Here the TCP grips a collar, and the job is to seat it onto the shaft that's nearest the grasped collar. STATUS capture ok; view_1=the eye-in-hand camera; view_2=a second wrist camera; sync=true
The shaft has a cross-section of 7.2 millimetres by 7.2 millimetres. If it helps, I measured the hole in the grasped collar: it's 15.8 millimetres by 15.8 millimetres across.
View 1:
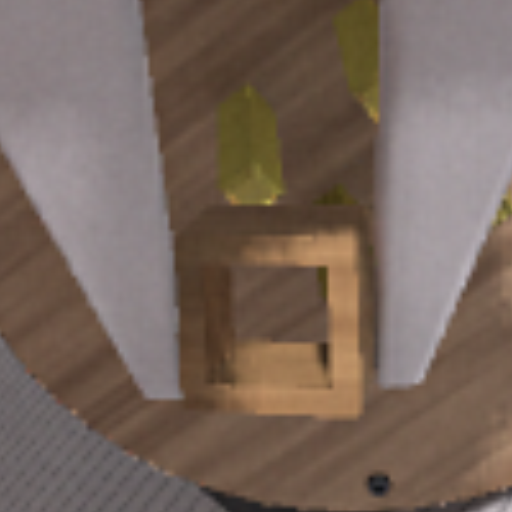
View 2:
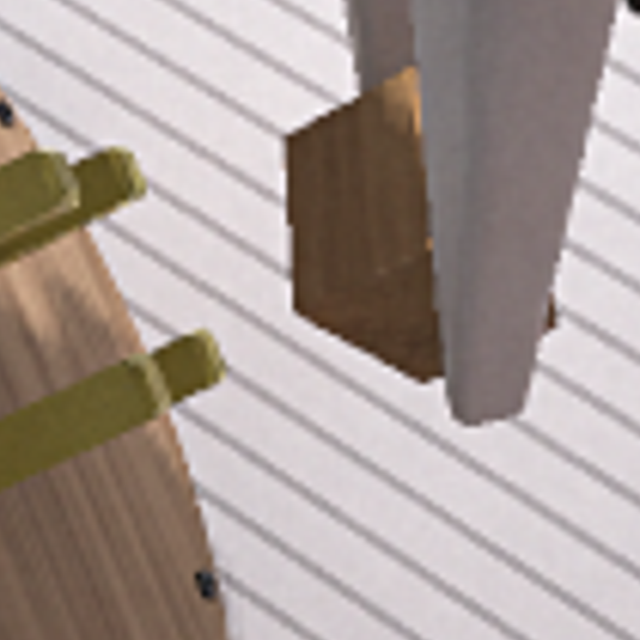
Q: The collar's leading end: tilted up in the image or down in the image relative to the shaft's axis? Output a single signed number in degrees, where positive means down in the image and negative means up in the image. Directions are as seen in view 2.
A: 0

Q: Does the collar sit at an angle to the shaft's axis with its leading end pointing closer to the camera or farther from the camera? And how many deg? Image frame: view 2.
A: Farther, 20°

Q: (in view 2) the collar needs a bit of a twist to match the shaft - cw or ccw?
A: ccw

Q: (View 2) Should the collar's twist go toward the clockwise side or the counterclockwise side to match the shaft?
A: counterclockwise

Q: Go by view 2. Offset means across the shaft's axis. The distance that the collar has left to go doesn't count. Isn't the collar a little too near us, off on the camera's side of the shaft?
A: No
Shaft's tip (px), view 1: [251, 194]
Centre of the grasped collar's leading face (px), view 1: [289, 286]
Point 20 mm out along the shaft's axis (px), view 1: [255, 261]
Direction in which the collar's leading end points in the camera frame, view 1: [0.25, -0.15, 0.96]
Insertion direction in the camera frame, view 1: [0.03, -0.41, 0.91]
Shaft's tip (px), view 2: [156, 381]
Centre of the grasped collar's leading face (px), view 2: [353, 259]
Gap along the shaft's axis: 25 mm
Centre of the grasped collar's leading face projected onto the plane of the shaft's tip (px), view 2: [155, 354]
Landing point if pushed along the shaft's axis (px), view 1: [279, 199]

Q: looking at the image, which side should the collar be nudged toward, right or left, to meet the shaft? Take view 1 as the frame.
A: left

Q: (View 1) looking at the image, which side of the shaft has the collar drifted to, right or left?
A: right
